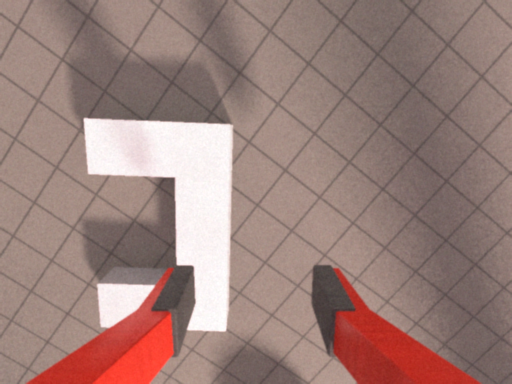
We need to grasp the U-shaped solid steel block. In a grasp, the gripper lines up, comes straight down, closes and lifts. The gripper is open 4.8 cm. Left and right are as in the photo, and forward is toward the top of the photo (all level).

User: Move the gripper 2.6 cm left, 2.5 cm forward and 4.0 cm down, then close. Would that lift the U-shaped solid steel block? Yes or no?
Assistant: Yes

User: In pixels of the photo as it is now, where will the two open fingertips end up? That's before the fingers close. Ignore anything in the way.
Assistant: (157, 202) and (249, 202)

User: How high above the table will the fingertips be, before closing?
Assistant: 1.0 cm

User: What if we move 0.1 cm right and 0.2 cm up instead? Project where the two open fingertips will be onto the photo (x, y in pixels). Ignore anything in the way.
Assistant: (196, 287) and (314, 287)

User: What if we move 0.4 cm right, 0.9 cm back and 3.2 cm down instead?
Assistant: (214, 269) and (306, 268)

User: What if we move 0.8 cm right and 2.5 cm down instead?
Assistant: (221, 258) and (318, 258)
